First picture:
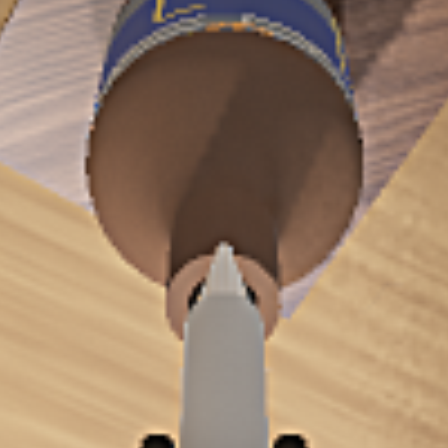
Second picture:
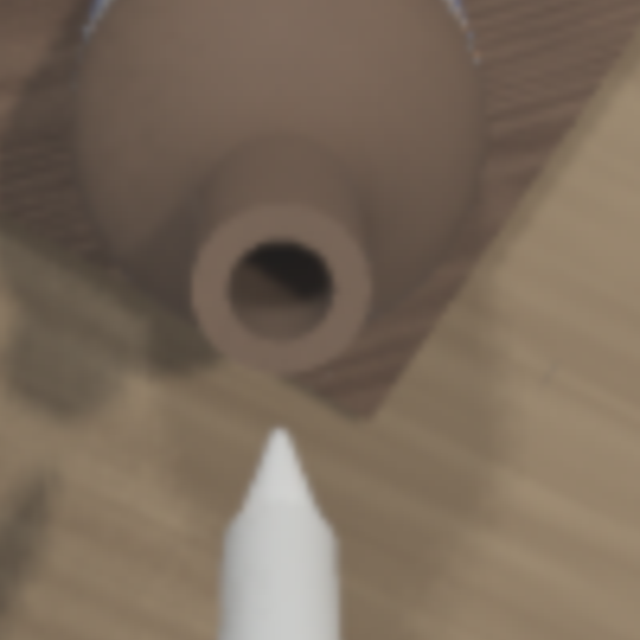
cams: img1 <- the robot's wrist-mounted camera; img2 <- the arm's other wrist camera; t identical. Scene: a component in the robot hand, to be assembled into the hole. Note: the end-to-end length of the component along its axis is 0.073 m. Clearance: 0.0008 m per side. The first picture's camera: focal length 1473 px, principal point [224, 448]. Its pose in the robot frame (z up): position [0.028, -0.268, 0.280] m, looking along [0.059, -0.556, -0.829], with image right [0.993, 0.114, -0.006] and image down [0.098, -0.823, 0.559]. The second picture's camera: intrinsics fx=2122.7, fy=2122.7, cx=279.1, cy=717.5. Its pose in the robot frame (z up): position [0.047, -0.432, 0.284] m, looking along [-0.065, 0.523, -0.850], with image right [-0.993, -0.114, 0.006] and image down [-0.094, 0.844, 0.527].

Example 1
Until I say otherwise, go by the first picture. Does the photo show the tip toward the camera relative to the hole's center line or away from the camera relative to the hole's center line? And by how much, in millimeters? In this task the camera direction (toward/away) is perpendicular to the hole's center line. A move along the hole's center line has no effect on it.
toward, 11.7 mm
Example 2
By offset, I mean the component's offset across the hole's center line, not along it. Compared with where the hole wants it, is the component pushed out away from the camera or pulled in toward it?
Pulled in
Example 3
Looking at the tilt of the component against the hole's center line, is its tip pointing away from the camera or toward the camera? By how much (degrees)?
away, 1°
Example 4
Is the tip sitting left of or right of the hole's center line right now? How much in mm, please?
0.0 mm
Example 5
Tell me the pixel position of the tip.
[223, 249]
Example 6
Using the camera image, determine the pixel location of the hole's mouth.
[223, 306]
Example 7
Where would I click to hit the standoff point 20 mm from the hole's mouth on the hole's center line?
[222, 381]
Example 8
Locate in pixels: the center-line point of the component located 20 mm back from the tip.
[223, 322]
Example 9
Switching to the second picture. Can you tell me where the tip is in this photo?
[279, 438]
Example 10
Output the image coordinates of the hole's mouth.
[281, 291]
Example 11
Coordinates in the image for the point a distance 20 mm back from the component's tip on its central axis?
[279, 543]
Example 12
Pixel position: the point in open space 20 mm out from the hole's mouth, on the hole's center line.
[282, 377]
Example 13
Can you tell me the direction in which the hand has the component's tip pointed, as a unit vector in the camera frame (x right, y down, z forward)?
[0.00, -0.54, 0.84]
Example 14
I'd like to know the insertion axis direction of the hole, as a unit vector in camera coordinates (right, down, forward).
[-0.01, -0.53, 0.85]
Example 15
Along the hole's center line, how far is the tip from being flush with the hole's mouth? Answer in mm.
6.2 mm
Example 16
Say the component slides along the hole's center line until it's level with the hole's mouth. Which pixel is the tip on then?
[279, 410]
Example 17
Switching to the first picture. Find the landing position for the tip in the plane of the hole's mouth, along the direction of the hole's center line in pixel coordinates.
[224, 229]
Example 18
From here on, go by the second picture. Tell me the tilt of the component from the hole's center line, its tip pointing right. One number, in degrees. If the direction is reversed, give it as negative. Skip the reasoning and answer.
0
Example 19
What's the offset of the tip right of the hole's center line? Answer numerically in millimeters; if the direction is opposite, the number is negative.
-0.3
